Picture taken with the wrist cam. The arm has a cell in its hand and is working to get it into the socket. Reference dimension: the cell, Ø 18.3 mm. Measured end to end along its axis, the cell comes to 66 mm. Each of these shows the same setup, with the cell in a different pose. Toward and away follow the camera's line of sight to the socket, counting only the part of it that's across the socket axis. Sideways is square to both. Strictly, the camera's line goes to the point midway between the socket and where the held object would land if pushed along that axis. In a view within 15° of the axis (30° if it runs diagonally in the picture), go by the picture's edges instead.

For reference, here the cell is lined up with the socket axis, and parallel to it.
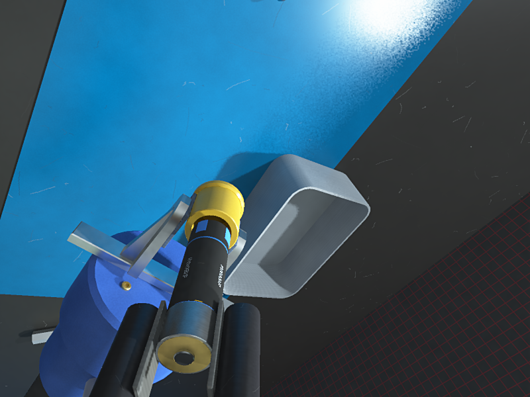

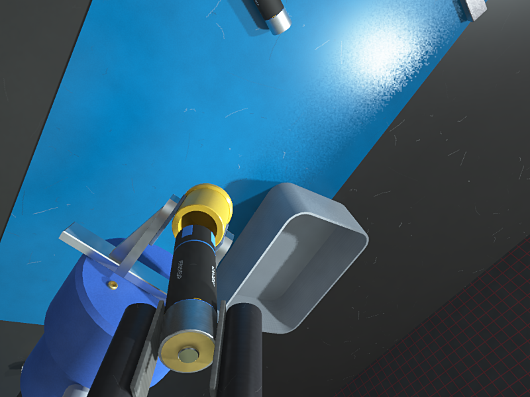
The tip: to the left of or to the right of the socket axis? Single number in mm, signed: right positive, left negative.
+1
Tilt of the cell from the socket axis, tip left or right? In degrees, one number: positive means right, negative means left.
-10
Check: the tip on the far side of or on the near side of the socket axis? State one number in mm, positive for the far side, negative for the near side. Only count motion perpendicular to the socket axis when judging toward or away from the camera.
+3
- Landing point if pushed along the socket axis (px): x=198, y=234
